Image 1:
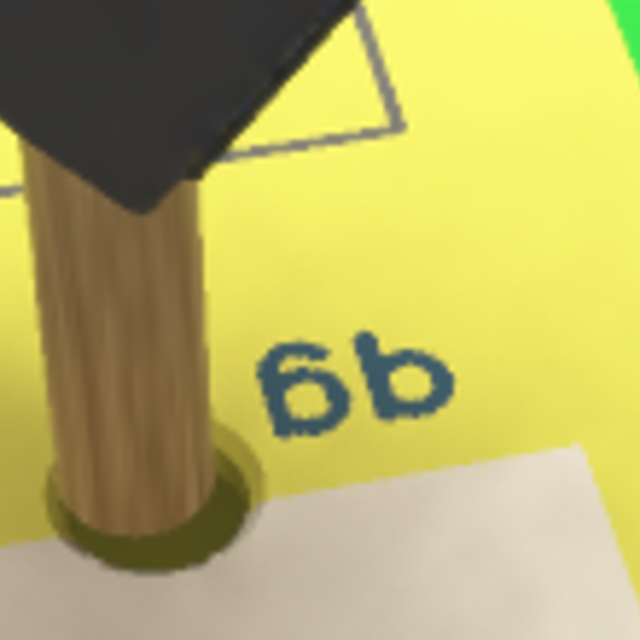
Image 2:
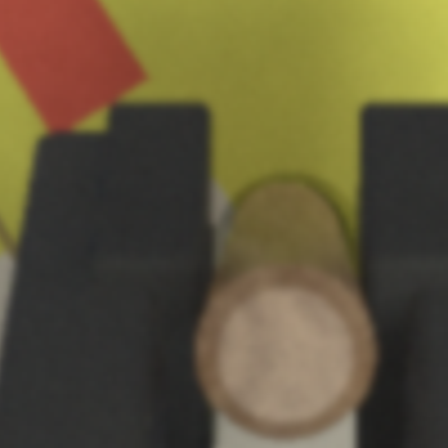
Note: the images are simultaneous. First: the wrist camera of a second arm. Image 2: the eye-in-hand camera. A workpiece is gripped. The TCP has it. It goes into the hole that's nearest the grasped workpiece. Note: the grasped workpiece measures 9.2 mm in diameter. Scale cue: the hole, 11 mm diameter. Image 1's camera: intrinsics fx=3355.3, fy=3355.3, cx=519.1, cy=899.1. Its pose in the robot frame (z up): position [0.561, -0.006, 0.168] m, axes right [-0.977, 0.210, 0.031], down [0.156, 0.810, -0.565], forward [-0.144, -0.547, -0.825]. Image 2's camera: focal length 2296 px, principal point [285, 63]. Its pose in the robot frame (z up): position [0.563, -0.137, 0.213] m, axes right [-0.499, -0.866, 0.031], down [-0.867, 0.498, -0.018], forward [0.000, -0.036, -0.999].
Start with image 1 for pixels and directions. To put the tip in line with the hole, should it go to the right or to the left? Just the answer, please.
Right
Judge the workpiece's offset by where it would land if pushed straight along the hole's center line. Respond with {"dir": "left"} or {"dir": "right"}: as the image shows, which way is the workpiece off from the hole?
{"dir": "left"}
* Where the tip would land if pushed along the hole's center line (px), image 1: [136, 490]
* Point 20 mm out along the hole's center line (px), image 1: [133, 242]
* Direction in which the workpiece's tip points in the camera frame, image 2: [0.00, 0.00, 1.00]
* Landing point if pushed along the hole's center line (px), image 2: [285, 236]
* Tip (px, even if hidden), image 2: [285, 236]
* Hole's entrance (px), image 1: [155, 490]
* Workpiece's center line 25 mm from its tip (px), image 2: [285, 263]
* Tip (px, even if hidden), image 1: [136, 487]
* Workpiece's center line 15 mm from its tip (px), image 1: [121, 312]
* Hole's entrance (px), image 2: [289, 248]
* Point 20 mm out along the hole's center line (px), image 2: [298, 264]
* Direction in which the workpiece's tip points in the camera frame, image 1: [-0.04, 0.53, 0.84]
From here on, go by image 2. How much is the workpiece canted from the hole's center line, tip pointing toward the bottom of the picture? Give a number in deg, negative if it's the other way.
-1
